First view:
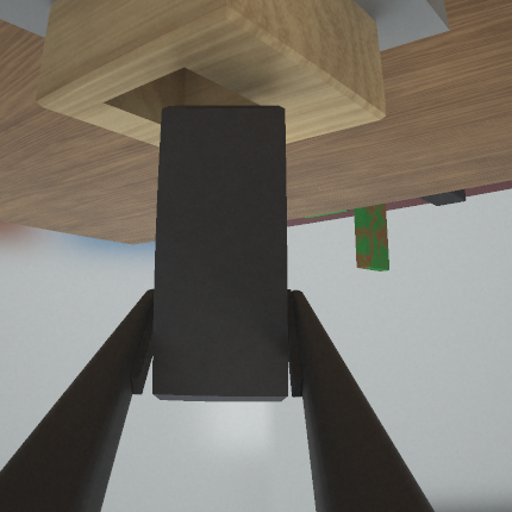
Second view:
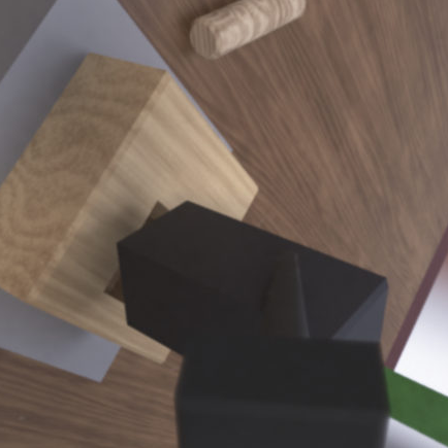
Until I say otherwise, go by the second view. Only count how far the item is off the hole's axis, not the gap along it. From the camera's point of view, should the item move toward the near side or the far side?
Toward the far side.
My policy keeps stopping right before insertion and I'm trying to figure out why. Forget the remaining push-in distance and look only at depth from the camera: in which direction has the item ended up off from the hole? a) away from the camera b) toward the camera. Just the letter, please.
b
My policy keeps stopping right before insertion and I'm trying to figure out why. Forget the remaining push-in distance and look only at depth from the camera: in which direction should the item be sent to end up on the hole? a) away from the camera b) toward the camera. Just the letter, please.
a
